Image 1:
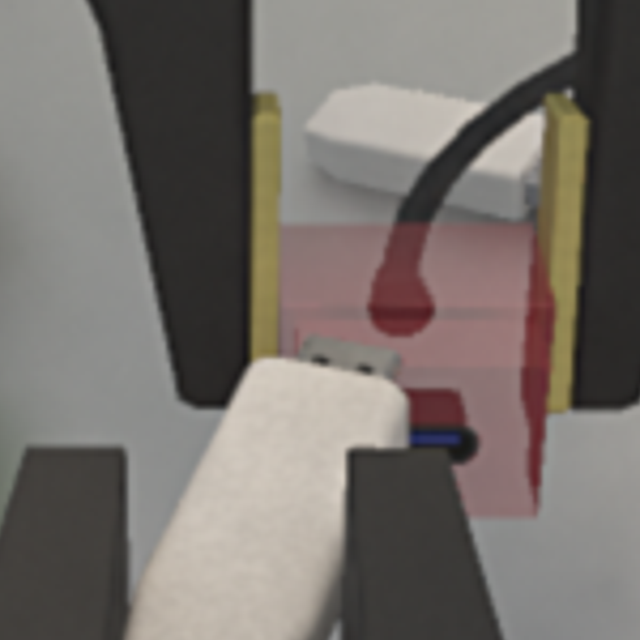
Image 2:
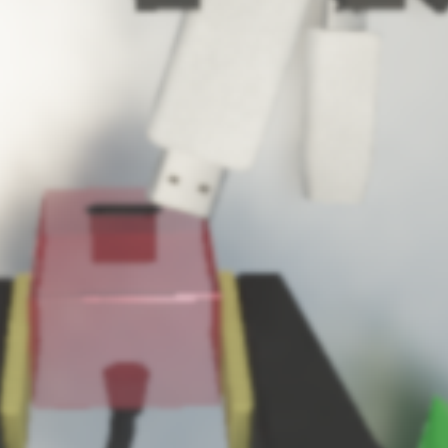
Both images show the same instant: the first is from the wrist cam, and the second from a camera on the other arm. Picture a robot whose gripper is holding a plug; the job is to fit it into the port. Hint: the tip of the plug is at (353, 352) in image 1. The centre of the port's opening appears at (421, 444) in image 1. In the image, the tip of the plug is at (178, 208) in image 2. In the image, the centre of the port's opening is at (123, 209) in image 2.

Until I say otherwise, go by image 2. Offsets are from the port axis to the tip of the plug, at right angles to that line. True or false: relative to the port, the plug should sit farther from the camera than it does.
True
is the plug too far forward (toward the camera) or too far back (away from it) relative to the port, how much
too far forward, 11.8 mm
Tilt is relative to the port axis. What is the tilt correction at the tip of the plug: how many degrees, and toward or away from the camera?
9° away from the camera
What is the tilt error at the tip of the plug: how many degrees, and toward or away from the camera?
9° toward the camera
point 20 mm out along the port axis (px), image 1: (442, 587)
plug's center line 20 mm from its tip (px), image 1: (278, 516)
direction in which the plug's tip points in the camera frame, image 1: [0.31, -0.56, 0.77]
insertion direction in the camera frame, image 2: [0.02, 0.92, 0.39]
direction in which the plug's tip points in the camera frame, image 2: [-0.30, 0.92, 0.23]
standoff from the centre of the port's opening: 4.9 mm
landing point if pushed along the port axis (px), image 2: (178, 247)
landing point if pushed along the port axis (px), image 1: (350, 322)
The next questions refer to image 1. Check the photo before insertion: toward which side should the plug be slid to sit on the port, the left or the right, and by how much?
The right, 4.6 mm
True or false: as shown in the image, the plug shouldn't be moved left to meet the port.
True
